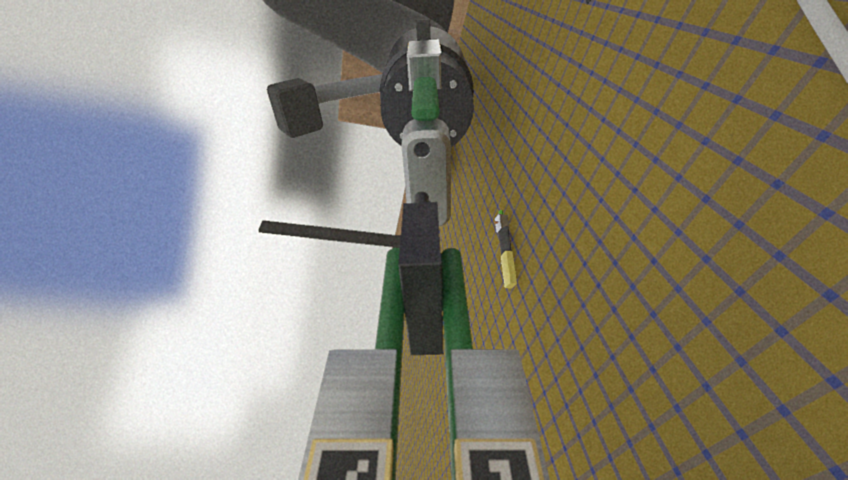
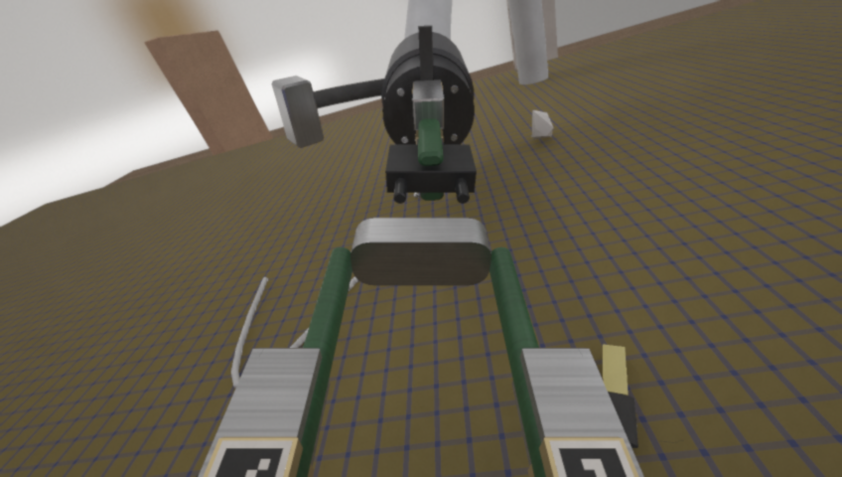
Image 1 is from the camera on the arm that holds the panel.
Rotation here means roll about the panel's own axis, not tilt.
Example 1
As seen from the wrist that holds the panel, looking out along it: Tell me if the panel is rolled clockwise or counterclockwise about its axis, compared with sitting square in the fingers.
counterclockwise
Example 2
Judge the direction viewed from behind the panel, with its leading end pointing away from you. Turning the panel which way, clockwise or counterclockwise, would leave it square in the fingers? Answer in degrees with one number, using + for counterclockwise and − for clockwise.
-3
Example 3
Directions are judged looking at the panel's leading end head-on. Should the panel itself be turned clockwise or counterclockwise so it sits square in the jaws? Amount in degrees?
counterclockwise, 3°
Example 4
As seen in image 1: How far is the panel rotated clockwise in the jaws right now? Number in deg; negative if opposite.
-3
